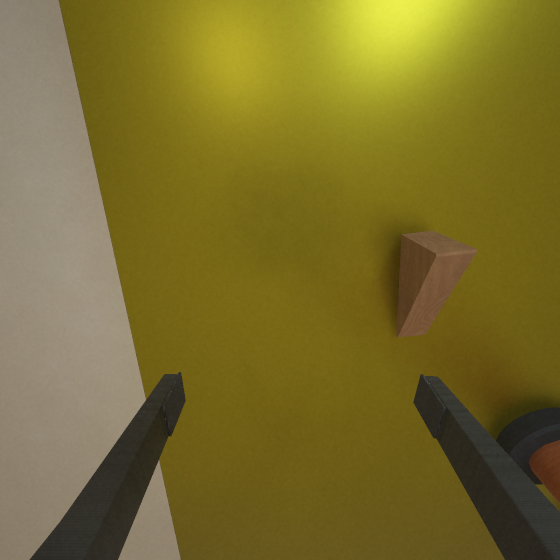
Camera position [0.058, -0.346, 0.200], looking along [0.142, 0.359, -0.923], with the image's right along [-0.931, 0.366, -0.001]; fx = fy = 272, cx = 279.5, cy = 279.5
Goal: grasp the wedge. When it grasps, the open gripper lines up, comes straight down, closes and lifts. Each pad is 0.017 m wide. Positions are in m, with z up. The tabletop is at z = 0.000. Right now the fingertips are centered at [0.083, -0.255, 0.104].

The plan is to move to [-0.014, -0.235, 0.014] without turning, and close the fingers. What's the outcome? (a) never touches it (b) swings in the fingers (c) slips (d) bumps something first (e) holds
e

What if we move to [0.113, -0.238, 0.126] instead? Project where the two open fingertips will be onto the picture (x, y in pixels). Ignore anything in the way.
[125, 474] and [377, 476]

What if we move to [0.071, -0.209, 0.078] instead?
[253, 403] and [431, 404]

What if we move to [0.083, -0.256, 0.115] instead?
[174, 404] and [428, 406]

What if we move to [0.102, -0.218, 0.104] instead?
[187, 448] and [394, 449]
